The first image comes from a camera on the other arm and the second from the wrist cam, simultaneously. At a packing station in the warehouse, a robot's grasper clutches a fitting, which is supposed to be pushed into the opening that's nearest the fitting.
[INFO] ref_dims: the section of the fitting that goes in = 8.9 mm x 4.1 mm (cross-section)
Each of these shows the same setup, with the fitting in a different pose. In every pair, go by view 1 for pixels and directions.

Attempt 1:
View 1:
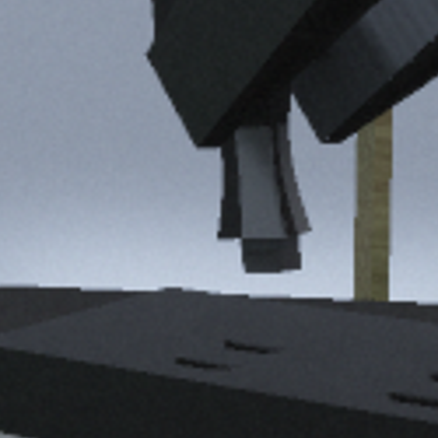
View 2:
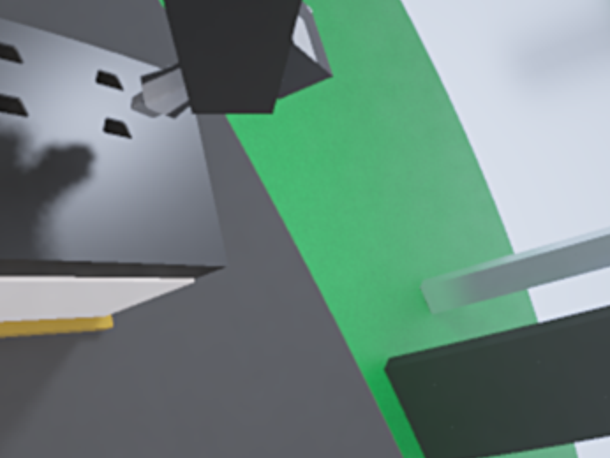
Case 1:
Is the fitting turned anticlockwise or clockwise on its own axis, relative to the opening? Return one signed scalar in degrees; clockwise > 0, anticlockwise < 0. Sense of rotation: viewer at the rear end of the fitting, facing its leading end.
0

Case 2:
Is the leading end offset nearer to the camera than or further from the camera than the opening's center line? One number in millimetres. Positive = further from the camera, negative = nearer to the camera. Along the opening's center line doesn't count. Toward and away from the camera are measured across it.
-0.6

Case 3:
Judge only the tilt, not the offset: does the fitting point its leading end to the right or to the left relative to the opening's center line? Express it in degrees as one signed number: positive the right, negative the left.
7

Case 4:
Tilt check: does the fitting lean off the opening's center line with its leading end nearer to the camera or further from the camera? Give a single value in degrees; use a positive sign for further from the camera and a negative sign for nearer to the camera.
-3

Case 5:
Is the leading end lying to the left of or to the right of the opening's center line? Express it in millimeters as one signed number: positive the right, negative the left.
2.5
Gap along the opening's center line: 11.4 mm

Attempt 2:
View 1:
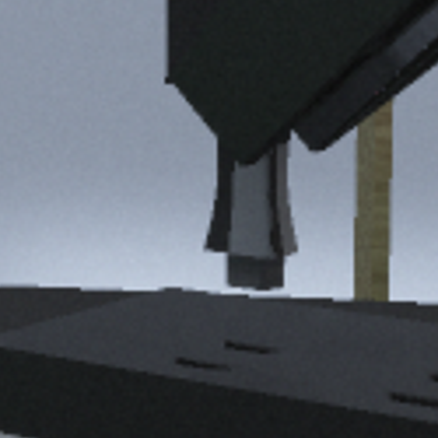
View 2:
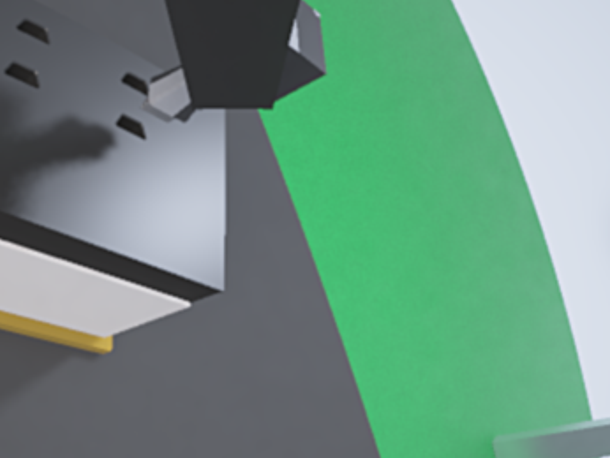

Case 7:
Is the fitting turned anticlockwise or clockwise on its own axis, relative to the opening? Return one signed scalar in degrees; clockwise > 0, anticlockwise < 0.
0

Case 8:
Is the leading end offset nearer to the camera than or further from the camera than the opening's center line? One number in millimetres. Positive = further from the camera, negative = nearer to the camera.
0.0

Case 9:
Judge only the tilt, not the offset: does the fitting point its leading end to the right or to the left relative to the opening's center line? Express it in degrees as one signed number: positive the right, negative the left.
0

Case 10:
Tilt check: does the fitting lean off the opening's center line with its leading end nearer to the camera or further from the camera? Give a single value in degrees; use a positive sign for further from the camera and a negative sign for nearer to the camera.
0

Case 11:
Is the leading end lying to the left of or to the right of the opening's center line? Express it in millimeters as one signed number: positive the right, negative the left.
0.0
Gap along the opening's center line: 8.9 mm

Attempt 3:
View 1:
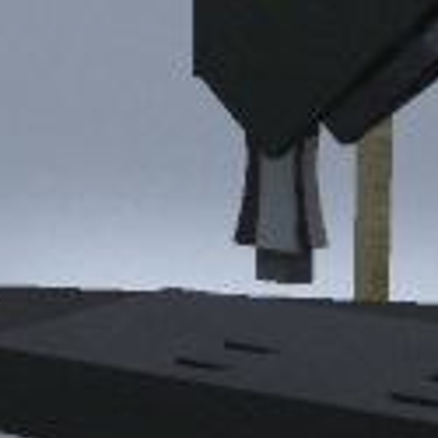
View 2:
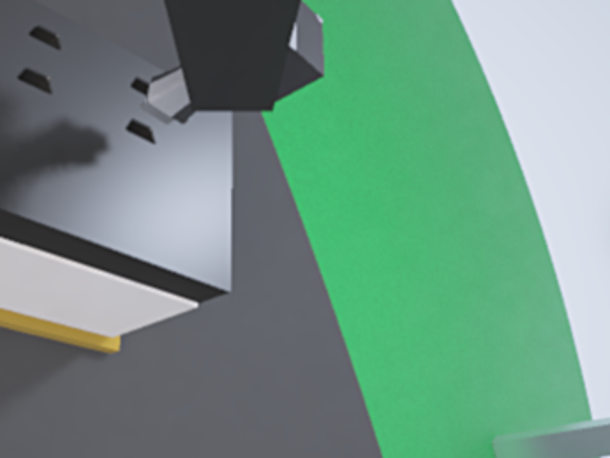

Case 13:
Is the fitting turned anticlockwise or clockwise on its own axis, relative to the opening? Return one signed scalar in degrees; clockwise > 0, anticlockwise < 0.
5

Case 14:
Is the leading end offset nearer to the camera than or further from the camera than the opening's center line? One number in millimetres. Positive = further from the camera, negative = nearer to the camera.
-0.5

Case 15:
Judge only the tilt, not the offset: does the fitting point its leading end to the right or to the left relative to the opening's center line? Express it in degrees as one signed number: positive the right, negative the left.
0

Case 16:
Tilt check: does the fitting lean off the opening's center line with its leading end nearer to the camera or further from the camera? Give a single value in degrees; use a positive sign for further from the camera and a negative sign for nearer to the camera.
0

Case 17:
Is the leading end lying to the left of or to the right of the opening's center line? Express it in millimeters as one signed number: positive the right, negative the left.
4.1
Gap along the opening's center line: 10.1 mm

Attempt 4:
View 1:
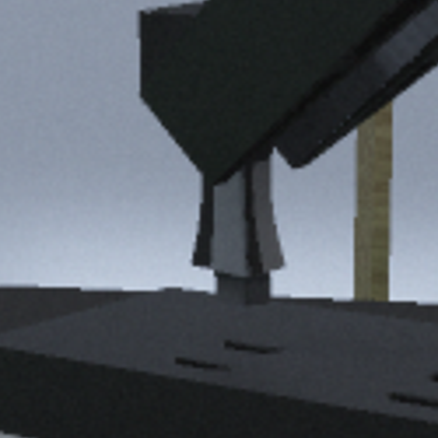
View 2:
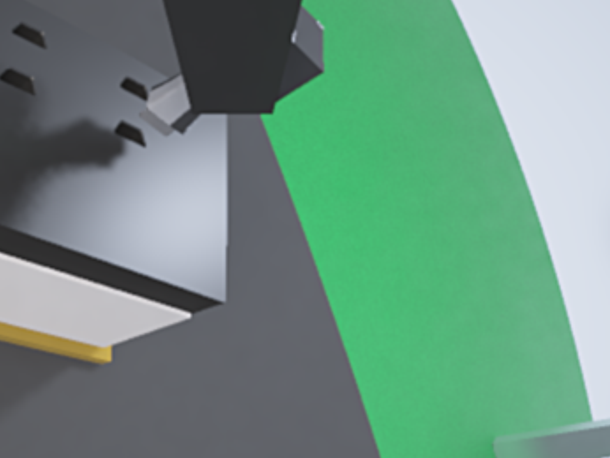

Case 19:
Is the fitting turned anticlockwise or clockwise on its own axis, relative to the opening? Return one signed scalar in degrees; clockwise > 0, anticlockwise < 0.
14

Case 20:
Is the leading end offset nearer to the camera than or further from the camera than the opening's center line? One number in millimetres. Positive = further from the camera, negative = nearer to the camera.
0.3

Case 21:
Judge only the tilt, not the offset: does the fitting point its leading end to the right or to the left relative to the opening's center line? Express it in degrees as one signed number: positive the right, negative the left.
3

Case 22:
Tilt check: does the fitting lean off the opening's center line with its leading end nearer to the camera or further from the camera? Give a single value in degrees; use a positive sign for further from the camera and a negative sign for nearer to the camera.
5

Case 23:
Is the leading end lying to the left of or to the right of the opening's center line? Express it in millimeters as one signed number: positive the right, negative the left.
-1.5
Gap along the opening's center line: 6.8 mm

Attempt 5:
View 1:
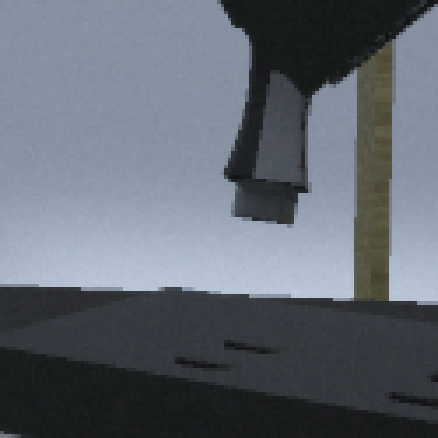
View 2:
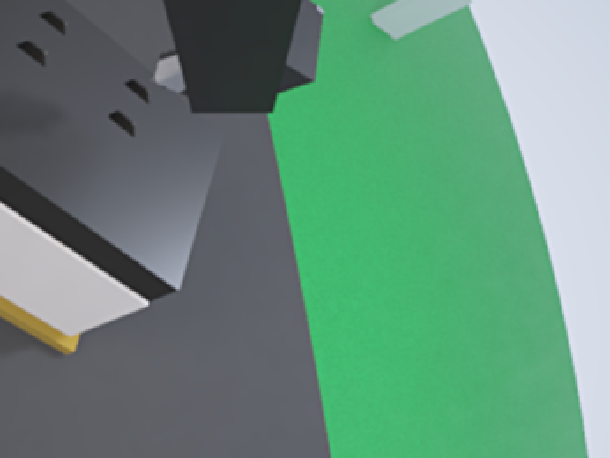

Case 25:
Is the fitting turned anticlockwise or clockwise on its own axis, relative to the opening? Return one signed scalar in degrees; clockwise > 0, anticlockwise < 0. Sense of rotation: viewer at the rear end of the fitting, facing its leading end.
-18

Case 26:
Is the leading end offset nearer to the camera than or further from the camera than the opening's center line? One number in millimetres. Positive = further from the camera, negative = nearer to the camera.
-1.8

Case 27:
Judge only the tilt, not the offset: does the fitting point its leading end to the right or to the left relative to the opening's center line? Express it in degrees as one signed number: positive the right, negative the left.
-7

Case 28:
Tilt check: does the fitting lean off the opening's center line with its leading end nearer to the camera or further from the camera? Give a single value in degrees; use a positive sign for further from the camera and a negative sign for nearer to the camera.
-15

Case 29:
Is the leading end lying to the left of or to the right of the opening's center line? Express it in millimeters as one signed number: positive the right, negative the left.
1.3
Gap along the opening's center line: 19.0 mm
